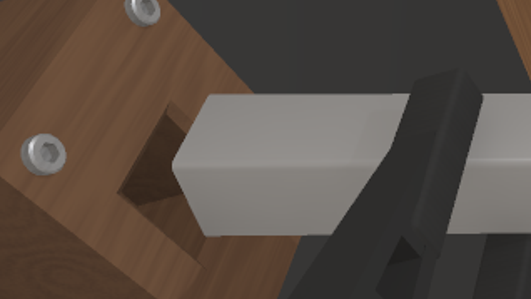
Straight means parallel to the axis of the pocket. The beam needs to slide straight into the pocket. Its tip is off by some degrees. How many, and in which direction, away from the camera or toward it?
14 degrees, toward the camera.
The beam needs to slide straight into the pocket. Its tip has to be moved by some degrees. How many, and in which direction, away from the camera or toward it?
14 degrees, away from the camera.
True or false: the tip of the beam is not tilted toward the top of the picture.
False
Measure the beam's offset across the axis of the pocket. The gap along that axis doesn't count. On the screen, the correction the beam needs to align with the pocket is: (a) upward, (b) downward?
(b) downward
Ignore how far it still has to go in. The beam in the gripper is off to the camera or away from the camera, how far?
To the camera, 1 mm.
